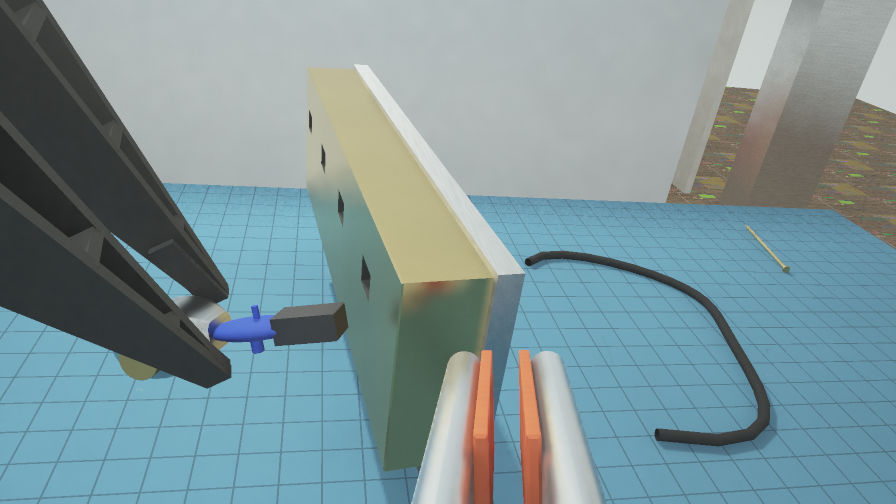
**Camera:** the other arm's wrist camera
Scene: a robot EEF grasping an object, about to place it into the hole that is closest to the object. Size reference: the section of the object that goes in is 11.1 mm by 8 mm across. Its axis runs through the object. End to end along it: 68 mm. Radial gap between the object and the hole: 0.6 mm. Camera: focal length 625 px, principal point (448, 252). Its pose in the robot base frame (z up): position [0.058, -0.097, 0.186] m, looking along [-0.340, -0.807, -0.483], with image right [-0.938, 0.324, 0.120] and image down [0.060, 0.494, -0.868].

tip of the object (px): (341, 321)
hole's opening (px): (365, 277)
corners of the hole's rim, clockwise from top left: (362, 254), (370, 275), (368, 301), (361, 279)
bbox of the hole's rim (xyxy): [361, 254, 370, 301]
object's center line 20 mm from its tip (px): (275, 326)
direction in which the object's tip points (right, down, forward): [0.98, -0.10, -0.15]
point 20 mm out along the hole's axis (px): (298, 281)
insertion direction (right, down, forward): [0.95, -0.04, 0.32]
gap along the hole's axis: 0.95 cm
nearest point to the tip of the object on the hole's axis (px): (334, 279)
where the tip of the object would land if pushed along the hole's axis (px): (374, 318)
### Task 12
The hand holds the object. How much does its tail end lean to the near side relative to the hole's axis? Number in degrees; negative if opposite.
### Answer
-27.1
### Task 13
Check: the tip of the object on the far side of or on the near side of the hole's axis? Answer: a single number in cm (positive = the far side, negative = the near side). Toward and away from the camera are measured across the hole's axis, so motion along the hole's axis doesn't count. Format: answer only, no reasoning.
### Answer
-0.93
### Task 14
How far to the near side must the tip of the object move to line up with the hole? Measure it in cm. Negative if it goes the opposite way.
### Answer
-0.93
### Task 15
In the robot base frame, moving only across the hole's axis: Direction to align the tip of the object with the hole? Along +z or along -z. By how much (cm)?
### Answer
0.48 cm +z
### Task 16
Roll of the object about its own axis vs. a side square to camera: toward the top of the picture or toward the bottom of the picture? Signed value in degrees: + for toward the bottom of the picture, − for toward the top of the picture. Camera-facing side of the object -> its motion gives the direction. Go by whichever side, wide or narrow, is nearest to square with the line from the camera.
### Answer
18.0
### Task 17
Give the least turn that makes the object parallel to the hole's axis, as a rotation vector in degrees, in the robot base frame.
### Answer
[0, -16, 22]
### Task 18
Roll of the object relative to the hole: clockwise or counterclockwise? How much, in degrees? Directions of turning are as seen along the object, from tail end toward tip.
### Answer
18.3° counterclockwise
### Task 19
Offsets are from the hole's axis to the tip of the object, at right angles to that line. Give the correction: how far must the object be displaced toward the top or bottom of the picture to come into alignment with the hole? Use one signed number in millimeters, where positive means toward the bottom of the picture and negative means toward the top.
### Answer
-12.2 mm
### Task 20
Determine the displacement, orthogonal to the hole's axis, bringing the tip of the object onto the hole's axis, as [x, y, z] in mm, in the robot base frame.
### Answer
[-0.4, -14.5, 4.8]
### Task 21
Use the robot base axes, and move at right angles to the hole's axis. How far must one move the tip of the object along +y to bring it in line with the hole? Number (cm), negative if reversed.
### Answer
-1.45
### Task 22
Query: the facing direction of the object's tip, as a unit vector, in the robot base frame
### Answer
[-0.88, 0.39, 0.28]
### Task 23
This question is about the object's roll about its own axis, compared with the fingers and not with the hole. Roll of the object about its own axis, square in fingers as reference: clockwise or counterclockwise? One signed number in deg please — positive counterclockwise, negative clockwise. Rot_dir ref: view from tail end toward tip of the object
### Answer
33.7
